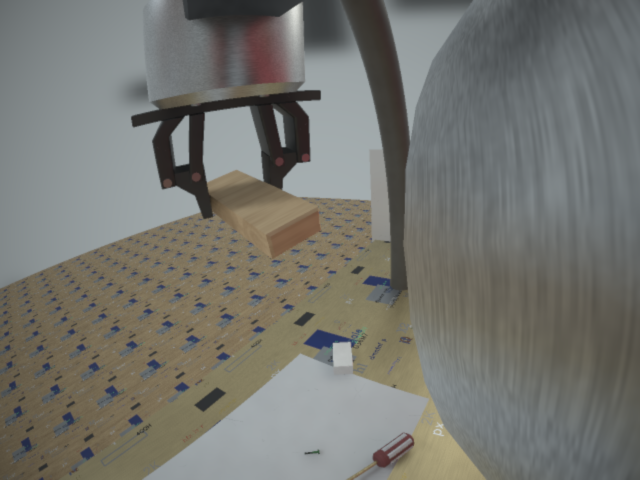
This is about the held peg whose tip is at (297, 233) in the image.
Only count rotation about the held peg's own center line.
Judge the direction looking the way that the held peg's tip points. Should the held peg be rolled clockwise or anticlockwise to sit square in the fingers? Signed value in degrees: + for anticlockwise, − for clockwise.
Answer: 7
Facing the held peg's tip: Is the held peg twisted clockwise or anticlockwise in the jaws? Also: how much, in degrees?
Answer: Anticlockwise, 7°
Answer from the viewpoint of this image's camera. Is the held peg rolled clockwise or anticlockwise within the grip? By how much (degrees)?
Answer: Anticlockwise, 7°
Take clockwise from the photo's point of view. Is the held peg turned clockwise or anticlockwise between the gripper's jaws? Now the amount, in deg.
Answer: Anticlockwise, 7°
